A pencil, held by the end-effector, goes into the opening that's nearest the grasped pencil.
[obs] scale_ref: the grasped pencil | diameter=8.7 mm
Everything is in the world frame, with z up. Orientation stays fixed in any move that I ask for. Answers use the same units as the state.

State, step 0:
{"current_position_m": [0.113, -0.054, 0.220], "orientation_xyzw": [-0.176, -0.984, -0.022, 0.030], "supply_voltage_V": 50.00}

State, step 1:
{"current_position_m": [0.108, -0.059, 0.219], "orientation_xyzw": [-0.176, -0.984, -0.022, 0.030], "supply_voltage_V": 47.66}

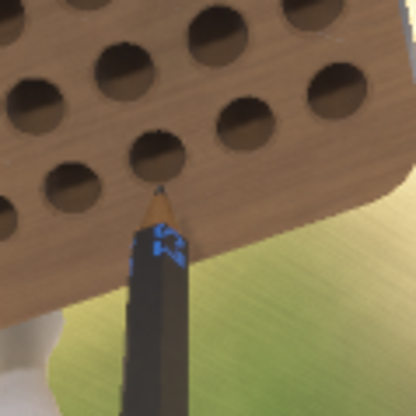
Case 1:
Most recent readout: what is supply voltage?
47.66 V
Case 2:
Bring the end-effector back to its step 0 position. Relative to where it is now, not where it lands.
[0.005, 0.005, 0.001]
